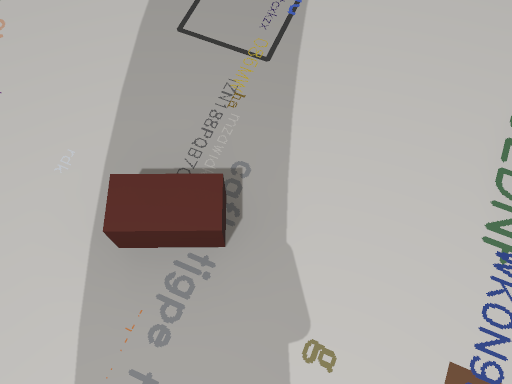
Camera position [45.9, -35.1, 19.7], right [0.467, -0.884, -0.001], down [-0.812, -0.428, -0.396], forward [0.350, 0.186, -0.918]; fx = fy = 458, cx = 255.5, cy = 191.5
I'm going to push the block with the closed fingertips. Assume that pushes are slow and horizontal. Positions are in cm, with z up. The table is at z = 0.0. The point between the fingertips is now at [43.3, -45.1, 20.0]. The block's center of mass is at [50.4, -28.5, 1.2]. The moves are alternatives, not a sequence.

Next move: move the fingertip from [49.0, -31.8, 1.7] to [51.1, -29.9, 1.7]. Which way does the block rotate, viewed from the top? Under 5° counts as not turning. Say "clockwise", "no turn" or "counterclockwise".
counterclockwise

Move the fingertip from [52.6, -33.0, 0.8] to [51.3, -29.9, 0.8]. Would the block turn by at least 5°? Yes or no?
No

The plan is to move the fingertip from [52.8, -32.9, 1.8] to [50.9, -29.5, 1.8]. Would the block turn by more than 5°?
No.

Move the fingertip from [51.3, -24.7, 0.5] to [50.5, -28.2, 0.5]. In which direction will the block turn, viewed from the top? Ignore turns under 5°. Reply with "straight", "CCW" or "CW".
CCW

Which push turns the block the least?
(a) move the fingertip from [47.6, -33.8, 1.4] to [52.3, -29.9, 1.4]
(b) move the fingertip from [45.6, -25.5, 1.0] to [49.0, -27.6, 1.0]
(b)

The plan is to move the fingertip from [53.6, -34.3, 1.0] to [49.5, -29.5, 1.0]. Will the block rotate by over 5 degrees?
Yes.

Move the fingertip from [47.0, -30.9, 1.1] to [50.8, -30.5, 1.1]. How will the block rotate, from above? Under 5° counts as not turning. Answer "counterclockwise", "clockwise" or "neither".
counterclockwise

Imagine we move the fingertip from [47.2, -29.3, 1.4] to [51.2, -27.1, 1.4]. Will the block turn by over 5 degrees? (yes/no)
yes

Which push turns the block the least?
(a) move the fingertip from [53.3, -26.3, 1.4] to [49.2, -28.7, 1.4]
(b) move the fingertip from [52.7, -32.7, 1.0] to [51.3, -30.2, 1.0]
(b)
